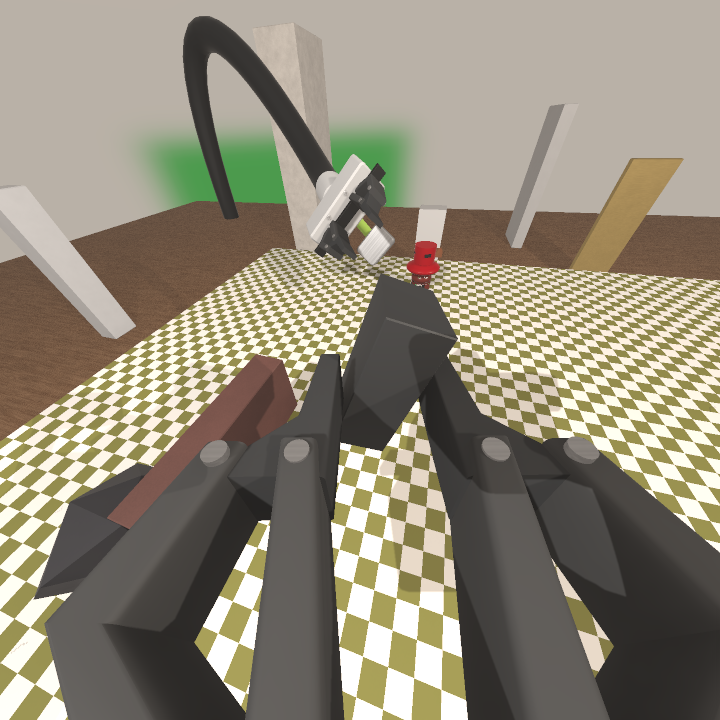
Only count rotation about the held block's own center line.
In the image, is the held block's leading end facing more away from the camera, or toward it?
away

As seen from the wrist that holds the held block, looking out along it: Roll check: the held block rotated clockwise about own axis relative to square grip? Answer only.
yes
